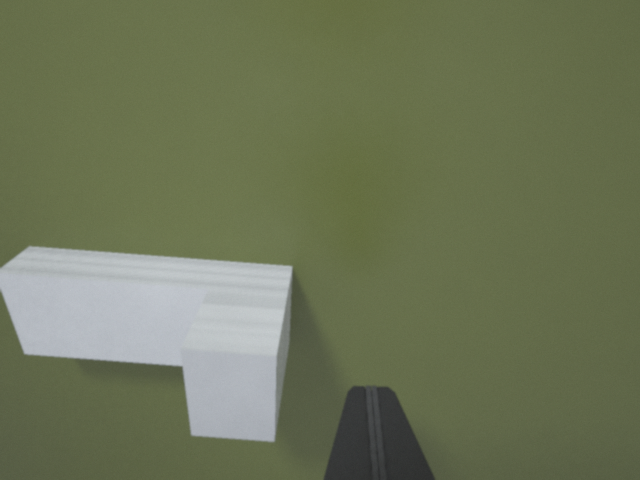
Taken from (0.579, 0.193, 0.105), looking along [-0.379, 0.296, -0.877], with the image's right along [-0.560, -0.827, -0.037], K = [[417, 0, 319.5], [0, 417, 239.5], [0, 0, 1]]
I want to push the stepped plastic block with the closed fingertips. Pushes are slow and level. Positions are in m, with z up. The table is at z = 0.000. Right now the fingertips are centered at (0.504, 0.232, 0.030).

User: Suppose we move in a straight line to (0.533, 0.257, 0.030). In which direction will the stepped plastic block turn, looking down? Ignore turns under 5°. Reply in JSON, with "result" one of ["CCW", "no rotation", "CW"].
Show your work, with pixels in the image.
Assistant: The push goes from (370, 391) to (217, 356).
In the image, it goes mostly left.
The center of mass is at (180, 324). Projected to the push's height, it's at (157, 370).
The push's line passes above the center of mass.
Pushing left, above the center of mass, turns it counterclockwise.
Answer: {"result": "CCW"}

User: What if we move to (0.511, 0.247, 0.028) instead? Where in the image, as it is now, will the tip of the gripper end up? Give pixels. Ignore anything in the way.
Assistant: (307, 389)

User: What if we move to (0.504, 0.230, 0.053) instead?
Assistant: (389, 476)

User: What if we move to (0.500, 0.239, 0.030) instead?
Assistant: (355, 409)
